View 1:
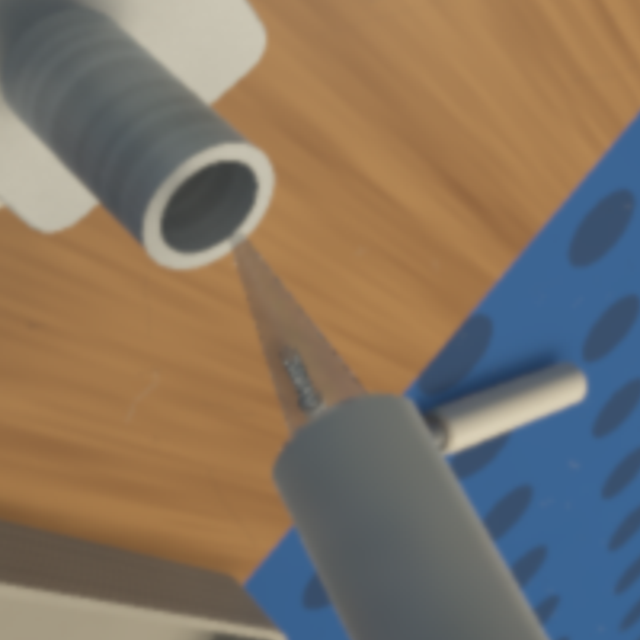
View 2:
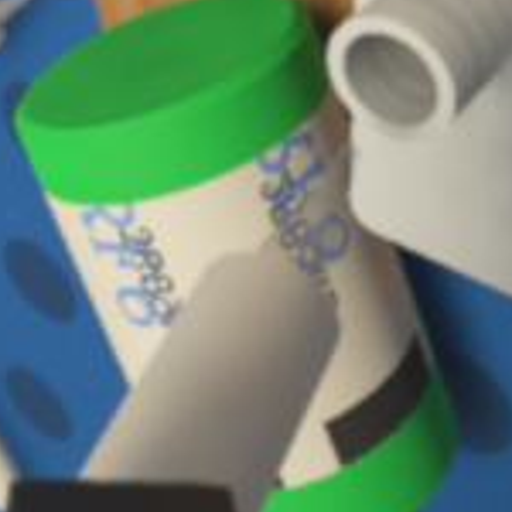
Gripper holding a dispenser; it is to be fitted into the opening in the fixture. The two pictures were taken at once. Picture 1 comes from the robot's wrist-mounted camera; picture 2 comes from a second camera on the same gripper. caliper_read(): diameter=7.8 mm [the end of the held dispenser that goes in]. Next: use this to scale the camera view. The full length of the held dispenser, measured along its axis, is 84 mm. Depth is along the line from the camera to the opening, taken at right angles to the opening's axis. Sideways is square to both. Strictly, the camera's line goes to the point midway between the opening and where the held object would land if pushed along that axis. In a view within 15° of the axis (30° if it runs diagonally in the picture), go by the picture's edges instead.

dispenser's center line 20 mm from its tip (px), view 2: (282, 283)
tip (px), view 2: (352, 150)
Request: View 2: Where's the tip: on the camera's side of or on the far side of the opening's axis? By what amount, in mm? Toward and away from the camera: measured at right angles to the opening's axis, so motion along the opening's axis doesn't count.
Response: 2.8 mm to the far side
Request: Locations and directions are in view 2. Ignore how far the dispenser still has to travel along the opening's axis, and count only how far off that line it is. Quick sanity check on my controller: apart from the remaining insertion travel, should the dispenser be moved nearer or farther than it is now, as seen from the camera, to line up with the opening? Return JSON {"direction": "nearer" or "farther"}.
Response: {"direction": "nearer"}
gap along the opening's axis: 7.8 mm
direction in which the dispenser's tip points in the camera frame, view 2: [0.44, -0.50, 0.75]
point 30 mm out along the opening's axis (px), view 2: (211, 249)
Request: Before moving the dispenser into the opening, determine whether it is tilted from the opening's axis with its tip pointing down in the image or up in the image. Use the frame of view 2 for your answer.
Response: up
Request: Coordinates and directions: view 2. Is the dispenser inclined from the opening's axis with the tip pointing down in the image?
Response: no
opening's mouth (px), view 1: (210, 207)
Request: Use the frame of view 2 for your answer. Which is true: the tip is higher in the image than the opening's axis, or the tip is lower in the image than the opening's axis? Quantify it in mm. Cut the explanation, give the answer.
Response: 2.5 mm lower
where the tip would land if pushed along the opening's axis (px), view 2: (392, 111)
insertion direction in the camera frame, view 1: [-0.70, -0.55, 0.46]
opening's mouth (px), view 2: (389, 80)
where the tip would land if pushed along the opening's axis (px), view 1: (189, 192)
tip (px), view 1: (236, 238)
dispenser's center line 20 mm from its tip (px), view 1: (326, 408)
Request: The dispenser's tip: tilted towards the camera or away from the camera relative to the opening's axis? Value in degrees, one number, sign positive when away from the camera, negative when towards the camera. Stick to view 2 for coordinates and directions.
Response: 9.2
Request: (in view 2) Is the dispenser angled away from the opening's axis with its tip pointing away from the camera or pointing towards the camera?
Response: away
